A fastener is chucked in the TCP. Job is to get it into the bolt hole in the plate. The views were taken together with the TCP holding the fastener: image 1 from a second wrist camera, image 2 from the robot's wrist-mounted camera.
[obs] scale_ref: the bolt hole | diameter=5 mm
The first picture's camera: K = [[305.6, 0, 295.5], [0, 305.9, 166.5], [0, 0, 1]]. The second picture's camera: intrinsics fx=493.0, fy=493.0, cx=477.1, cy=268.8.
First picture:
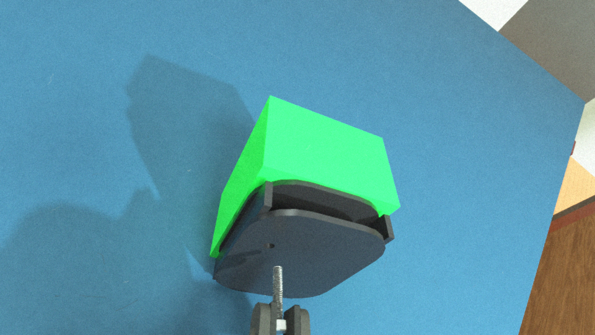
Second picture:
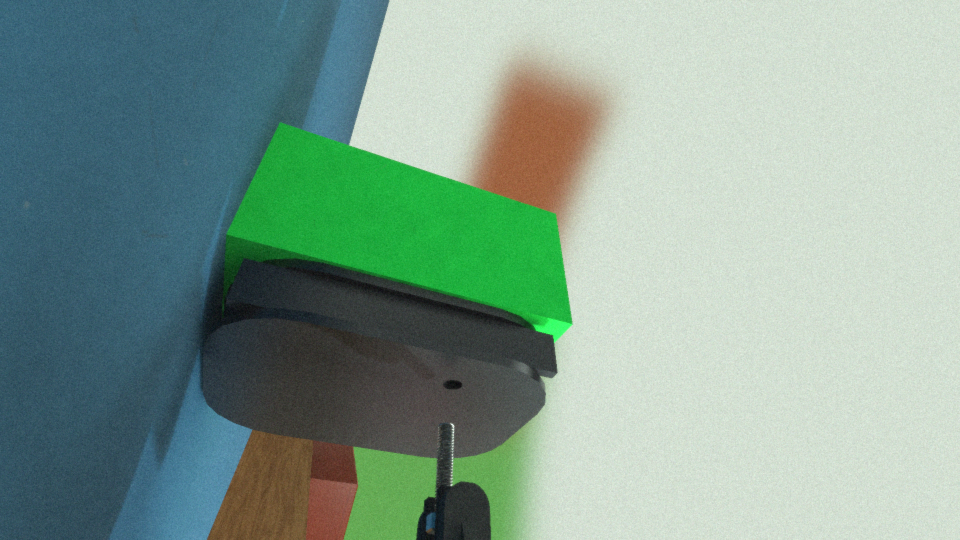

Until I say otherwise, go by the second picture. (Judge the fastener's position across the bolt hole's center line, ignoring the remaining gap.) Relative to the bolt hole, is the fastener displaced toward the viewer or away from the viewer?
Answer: Away from the viewer
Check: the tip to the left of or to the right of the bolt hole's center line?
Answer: left
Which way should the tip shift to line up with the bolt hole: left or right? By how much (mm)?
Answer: 1.2 mm right
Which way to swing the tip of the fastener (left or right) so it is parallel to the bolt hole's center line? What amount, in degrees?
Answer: 0.4° right
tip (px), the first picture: x=277, y=267
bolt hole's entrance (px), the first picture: x=268, y=245
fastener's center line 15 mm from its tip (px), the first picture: x=277, y=306
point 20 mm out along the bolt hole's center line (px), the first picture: x=265, y=295
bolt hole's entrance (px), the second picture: x=452, y=384
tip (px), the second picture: x=446, y=425
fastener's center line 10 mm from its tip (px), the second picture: x=444, y=467
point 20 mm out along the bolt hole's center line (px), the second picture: x=449, y=466
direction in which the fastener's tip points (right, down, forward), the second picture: [0.00, -0.78, 0.62]
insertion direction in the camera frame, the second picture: [0.00, -0.75, 0.66]
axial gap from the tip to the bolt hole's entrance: 8.8 mm
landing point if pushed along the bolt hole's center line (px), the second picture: x=447, y=392
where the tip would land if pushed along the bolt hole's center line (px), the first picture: x=278, y=247
